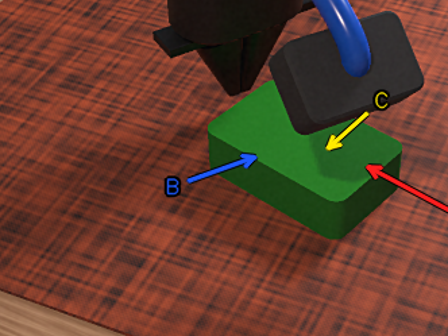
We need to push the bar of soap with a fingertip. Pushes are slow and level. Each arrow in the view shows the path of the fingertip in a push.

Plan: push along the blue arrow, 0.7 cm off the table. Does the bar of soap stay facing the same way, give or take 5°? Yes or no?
No
